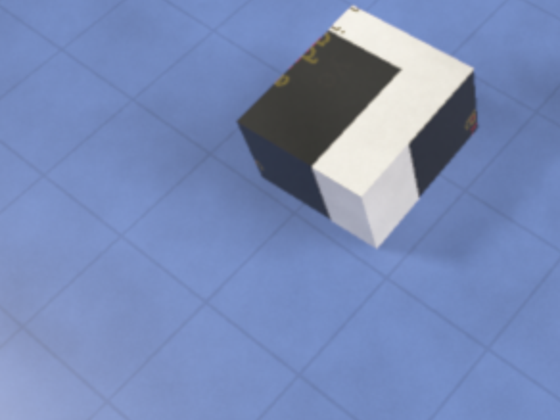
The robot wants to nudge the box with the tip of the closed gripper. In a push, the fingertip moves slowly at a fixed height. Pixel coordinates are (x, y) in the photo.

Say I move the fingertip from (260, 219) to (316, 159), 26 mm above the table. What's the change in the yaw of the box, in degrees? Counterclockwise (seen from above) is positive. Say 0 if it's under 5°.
0
